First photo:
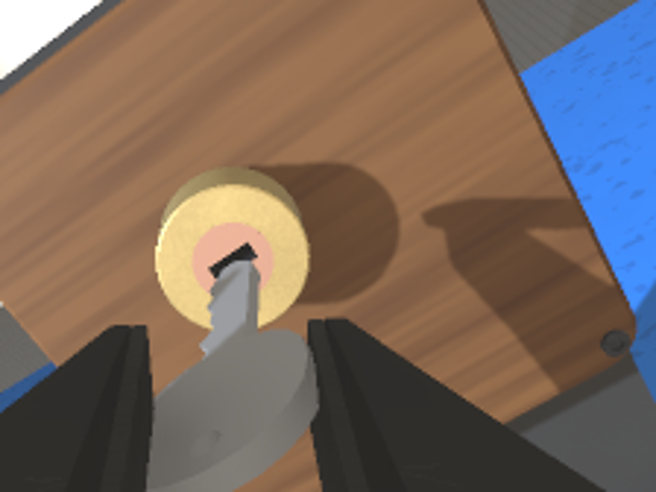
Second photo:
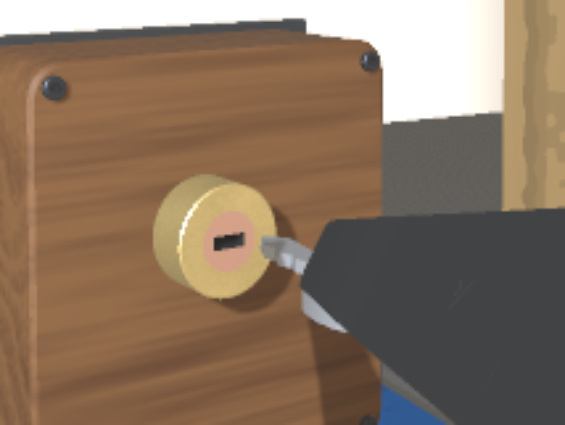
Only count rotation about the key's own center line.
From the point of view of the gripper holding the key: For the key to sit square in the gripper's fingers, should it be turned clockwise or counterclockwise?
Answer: Clockwise

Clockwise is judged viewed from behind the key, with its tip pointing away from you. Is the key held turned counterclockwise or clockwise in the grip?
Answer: Counterclockwise

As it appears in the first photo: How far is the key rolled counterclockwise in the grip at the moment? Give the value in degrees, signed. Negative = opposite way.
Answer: 31
